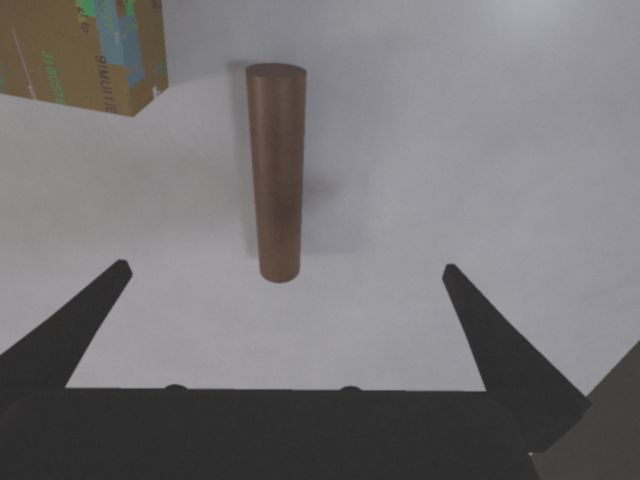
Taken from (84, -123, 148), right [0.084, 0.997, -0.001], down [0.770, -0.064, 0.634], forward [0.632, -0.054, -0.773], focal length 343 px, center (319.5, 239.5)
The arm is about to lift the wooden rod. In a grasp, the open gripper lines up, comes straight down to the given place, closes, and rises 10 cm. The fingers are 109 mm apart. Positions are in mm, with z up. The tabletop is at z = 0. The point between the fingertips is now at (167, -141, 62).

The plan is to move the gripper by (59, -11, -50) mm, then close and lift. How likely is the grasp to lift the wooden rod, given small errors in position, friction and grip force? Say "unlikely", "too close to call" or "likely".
unlikely

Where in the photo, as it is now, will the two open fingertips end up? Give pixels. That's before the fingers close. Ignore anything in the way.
(193, 282) and (385, 284)

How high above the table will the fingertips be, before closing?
12 mm
